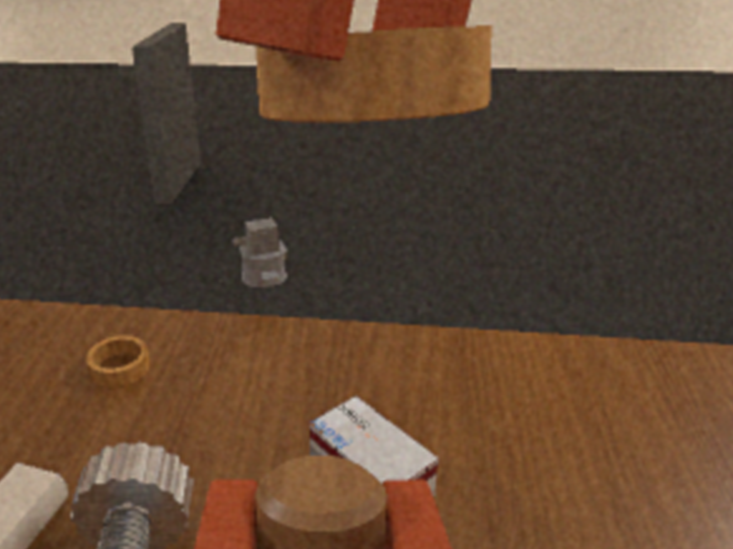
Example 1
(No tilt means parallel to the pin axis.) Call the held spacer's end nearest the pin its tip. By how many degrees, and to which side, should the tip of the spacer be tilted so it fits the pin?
2.8° to the left
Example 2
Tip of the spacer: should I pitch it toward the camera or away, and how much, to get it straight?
Toward, 5.4°
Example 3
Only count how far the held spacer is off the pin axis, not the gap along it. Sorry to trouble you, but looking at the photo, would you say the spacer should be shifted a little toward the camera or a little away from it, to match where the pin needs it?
toward
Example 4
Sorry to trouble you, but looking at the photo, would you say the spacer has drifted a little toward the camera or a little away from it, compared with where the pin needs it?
away
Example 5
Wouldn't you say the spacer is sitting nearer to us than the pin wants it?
No
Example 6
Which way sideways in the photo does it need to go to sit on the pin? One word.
left
